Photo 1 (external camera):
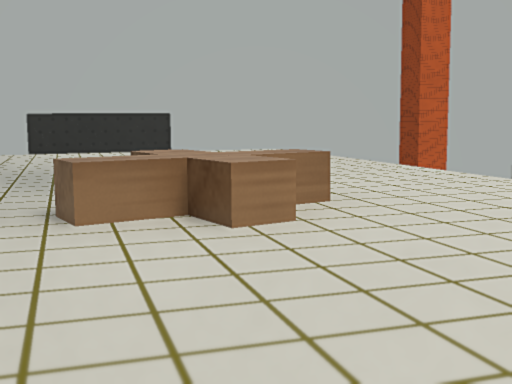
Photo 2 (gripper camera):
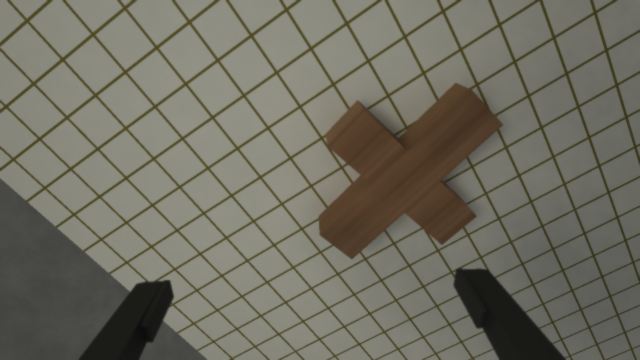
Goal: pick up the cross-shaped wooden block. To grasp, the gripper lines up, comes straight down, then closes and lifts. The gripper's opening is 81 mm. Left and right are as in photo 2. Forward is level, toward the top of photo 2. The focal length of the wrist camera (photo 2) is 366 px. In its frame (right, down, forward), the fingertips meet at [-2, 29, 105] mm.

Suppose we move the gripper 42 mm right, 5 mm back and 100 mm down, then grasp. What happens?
It's held firmly, and lifts cleanly.

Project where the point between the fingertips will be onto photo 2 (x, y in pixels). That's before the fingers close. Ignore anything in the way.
[387, 165]
